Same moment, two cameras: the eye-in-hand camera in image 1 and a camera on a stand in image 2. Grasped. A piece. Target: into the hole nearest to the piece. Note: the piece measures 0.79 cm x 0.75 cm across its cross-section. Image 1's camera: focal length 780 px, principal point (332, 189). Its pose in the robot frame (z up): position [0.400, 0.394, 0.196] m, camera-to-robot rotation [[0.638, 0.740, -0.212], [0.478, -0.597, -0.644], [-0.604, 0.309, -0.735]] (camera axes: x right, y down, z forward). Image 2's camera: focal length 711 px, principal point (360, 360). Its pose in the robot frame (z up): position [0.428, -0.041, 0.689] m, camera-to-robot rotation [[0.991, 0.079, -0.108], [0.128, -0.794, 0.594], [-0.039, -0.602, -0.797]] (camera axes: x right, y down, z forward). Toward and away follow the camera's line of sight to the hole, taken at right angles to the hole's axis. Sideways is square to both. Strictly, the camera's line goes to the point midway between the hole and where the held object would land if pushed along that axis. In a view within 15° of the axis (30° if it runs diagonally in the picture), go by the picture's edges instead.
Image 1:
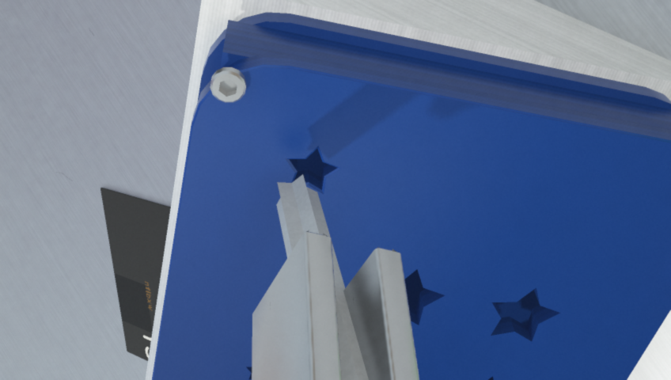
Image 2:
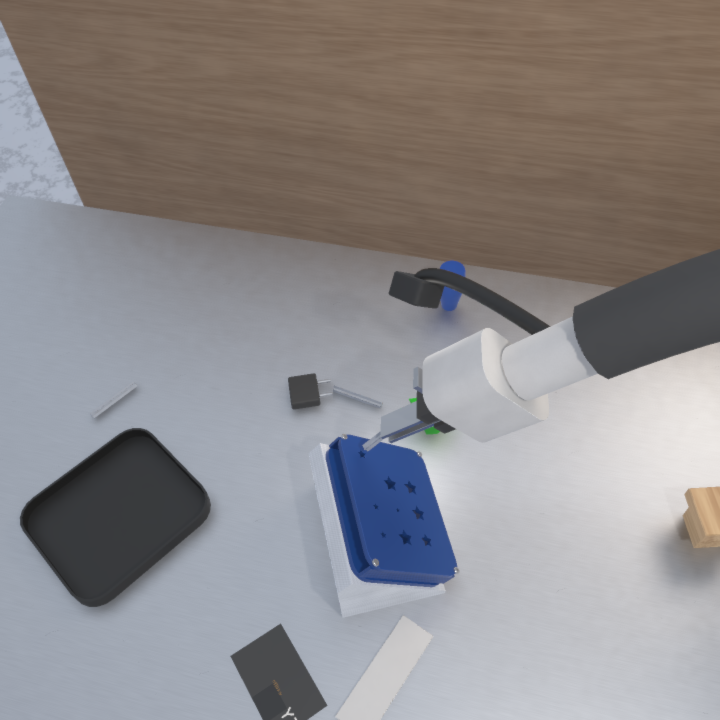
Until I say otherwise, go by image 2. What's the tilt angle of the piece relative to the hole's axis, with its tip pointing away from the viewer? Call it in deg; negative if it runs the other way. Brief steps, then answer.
Tip at (365, 448)
20 mm back along its center line: (379, 436)
If it were straight, that would be at (378, 437)
The difference has a component of 1.5 px away from the viewer
At about 0.61 px/mm, that's 1.5 / 0.61 = 2.5 mm
Its rear end leans asin(2.5 / 20) = 7° that way, so its tip points toward the viewer
So: -7
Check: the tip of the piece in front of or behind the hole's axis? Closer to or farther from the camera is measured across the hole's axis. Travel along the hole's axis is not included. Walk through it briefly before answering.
Image 2: tip at (365, 448), hole at (362, 454)
Image 1: tip at (294, 191), hole at (311, 171)
Let g be the gap along the axis, d the offset away from image 2's camera, and s the offset downward in image 2
s ≈ -2.6 mm
In image 2 it looks 5.6 mm out along the axis: 0.8 g + 0.6 d = 5.6
In image 1 it looks -3.3 mm across the axis (right is positive): 0.92 d + 0.39 s = -3.3
Solving: g = 8.9 mm, d = -2.5 mm
So: in front
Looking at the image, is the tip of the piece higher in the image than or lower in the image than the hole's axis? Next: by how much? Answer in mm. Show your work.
Tip at (365, 448), hole at (362, 454)
Gap along the axis ≈ 8.9 mm
Pushed straight in, it lands at (359, 453)
Its miss has a component of 2.7 px toward the top of the picture
Scale that way ≈ 1.04 px/mm
Offset = 2.7 / 1.04 = 2.6 mm
So: higher, 2.6 mm
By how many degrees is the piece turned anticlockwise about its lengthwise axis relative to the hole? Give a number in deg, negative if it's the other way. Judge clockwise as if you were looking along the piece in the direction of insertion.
-9
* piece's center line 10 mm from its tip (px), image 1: (302, 222)
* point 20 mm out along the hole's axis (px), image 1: (314, 232)
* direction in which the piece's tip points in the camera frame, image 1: [-0.17, -0.53, 0.83]
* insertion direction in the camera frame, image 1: [-0.05, -0.55, 0.83]
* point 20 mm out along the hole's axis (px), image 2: (375, 443)
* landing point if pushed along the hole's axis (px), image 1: (294, 165)
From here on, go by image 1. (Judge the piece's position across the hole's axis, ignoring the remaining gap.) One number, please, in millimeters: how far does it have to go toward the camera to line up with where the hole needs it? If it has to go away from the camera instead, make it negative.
-1.4 mm
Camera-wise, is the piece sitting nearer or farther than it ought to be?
nearer
